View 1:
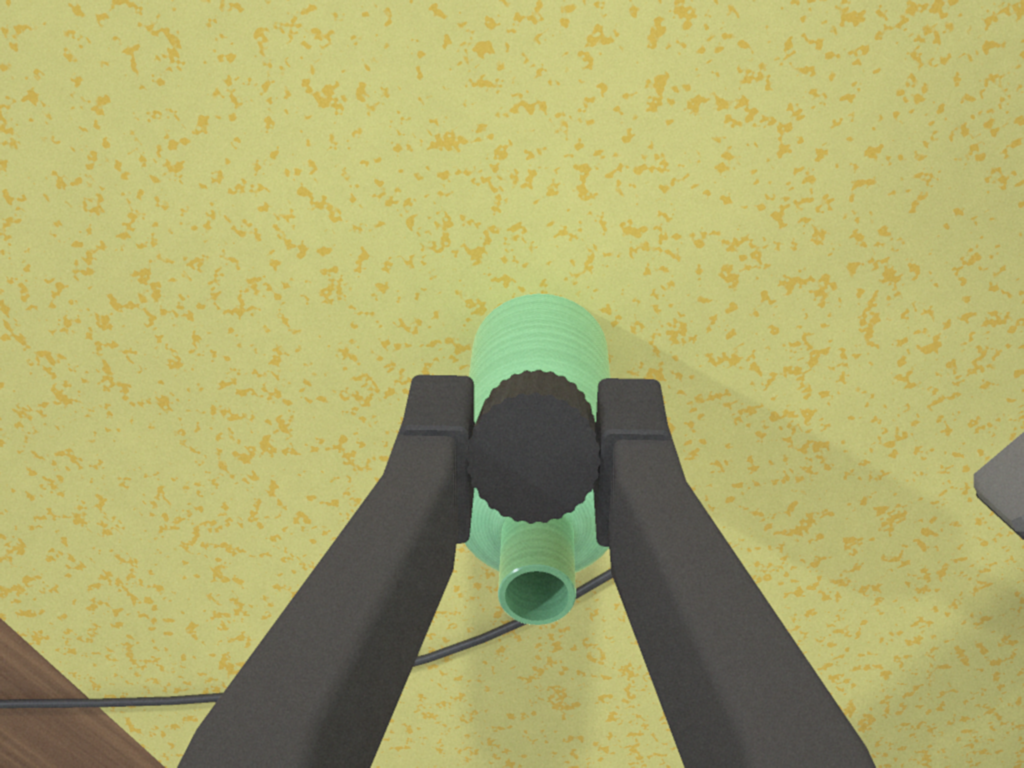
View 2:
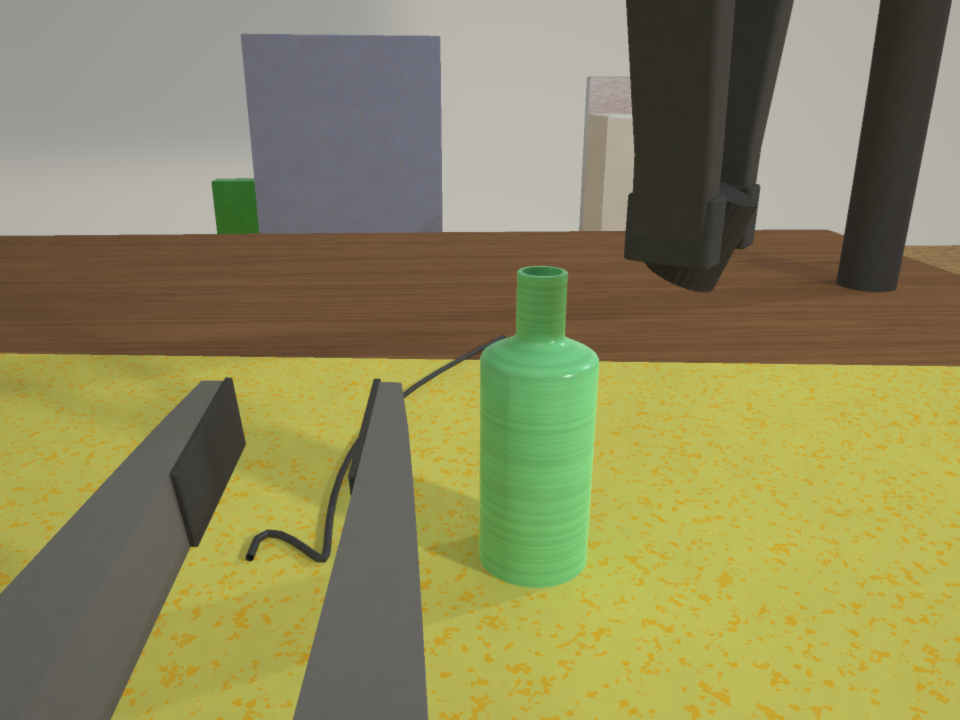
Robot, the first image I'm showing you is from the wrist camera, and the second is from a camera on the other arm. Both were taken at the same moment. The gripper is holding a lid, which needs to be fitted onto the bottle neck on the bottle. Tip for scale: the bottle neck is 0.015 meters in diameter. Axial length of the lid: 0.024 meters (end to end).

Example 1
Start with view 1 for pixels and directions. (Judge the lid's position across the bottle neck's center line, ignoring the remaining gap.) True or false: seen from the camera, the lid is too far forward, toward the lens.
True

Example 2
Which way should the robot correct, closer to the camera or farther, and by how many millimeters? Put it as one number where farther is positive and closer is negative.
+41.2 mm

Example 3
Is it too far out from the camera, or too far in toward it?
Too far in toward the camera, 41.2 mm.

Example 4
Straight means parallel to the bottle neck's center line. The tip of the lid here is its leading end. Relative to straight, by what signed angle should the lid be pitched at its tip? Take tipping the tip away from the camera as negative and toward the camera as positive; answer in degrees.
+21°

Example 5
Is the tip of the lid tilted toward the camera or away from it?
away
